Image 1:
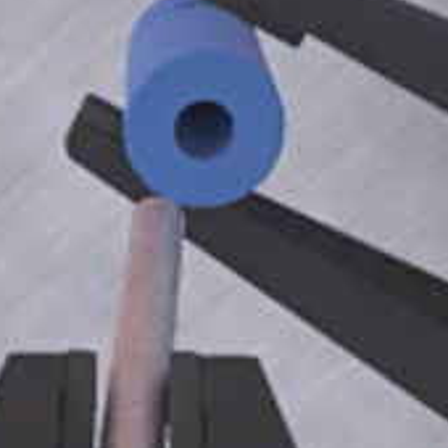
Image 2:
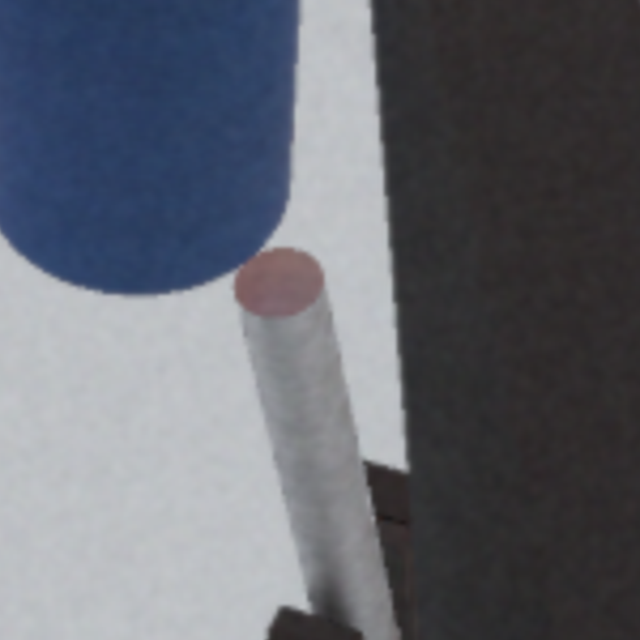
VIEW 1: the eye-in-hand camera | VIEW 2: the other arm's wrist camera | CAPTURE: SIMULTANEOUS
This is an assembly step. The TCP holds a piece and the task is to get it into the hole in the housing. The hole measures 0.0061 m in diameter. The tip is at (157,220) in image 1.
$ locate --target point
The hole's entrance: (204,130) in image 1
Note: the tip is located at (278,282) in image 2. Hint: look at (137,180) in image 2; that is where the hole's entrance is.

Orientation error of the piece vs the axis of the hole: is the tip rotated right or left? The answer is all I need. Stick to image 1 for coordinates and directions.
Right

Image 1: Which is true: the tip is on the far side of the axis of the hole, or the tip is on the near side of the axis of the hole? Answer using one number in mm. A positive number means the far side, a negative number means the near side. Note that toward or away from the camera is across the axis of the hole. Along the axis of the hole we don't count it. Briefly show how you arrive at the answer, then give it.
Image 1: tip at (157,220), hole at (204,130)
Image 2: tip at (278,282), hole at (137,180)
Let g be the gap along the axis, d the offset away from image 1's camera, and s the offset to the right in image 1
s ≈ -5.2 mm
In image 1 it looks 7.5 mm out along the axis: 0.25 g + 0.97 d + 0.07 s = 7.5
In image 2 it looks 5.5 mm out along the axis: 0.67 g + 0.41 d + 0.61 s = 5.5
Solving: g = 9.5 mm, d = 5.7 mm
So: 5.7

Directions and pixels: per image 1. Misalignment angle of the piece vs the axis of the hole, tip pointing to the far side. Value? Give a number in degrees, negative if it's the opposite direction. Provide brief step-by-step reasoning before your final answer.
Tip at (157,220)
30 mm back along its center line: (137,400)
If it were straight, that would be at (161,340)
The difference has a component of 60.1 px to the far side
At about 11.98 px/mm, that's 60.1 / 11.98 = 5.0 mm
Its rear end leans asin(5.0 / 30) = 10° that way, so its tip points to the near side
So: -10
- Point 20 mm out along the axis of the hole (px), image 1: (213,187)
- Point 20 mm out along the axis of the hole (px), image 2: (137,420)
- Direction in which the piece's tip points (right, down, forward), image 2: [-0.19, -0.80, -0.57]
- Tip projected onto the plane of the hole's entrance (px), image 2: (284,164)
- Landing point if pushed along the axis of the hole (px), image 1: (157,192)

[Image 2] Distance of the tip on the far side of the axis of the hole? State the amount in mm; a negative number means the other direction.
1.5

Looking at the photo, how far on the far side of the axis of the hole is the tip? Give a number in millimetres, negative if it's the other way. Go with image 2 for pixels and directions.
1.5
